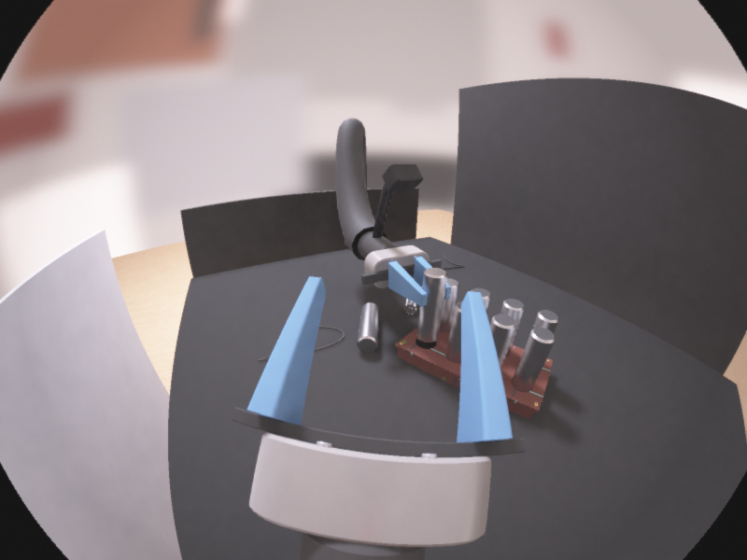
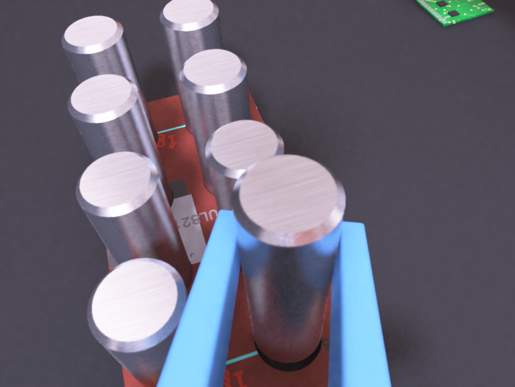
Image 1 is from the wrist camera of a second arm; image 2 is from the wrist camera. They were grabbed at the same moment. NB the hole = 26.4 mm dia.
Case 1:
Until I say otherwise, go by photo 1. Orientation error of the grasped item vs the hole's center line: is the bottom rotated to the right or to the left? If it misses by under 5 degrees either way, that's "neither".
neither

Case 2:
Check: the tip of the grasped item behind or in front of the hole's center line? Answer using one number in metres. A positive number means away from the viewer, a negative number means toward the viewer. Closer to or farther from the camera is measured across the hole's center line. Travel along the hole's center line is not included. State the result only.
0.0002

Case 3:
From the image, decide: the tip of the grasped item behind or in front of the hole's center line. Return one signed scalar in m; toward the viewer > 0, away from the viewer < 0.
-0.0002

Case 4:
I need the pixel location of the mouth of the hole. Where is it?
(426, 342)

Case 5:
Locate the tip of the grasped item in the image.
(427, 337)

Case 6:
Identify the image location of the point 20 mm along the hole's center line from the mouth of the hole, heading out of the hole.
(428, 328)

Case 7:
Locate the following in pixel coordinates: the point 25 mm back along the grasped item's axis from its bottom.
(429, 319)

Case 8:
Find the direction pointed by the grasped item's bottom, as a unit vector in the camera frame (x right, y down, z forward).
[-0.02, 0.92, 0.39]

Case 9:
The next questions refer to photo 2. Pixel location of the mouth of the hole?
(287, 336)

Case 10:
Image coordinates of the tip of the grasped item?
(287, 329)

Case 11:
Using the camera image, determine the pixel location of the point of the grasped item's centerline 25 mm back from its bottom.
(287, 302)

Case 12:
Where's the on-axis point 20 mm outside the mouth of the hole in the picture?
(287, 316)

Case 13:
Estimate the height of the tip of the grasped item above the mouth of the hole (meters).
0.0075

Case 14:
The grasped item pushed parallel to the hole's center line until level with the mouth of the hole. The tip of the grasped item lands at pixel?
(286, 336)

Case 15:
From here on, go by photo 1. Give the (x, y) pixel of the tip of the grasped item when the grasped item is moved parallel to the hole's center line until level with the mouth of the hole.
(426, 342)
